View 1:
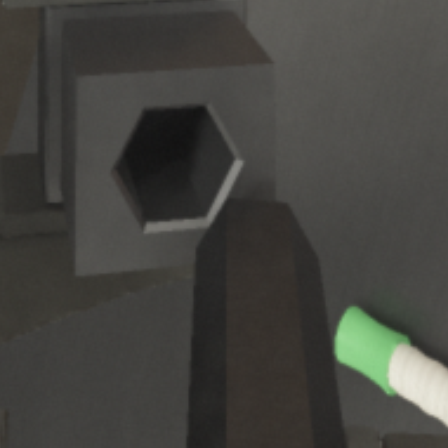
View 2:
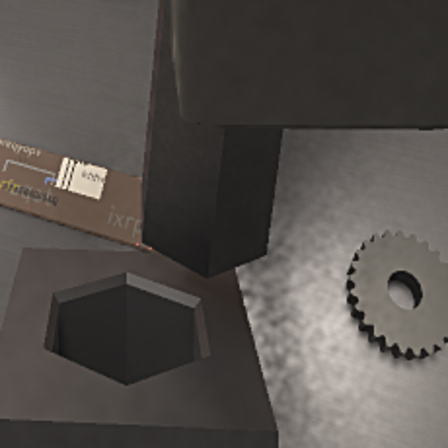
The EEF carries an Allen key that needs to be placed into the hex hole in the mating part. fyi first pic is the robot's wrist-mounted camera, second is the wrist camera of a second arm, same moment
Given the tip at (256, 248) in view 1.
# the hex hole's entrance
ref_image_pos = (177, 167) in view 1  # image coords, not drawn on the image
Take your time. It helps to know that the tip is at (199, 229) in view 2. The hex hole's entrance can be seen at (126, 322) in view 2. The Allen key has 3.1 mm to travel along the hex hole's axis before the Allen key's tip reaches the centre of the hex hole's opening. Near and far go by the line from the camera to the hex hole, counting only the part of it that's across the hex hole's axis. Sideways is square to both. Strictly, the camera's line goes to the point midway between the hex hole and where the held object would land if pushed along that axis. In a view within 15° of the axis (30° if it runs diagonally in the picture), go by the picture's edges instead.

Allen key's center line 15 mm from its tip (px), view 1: (264, 408)
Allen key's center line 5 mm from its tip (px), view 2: (206, 167)
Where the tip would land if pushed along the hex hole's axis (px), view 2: (199, 274)
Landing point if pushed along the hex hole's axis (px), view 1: (245, 226)

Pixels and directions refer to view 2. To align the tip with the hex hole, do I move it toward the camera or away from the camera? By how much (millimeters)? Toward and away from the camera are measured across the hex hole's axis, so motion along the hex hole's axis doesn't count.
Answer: Toward, 6.2 mm

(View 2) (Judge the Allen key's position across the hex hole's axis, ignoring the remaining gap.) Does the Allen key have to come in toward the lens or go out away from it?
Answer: in

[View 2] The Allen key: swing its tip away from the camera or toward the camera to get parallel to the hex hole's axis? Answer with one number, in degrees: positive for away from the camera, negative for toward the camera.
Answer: -16

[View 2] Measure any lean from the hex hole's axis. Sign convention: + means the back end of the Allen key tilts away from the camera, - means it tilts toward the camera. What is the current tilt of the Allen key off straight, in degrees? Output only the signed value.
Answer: -16

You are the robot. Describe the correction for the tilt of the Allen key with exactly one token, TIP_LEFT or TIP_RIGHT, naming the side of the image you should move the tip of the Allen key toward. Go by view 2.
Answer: TIP_RIGHT

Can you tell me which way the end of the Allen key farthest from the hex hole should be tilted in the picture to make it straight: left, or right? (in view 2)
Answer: Left

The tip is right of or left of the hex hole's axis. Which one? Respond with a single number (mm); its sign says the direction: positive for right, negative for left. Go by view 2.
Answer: +4.9

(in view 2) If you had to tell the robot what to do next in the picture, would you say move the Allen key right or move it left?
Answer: I'd say move it left.
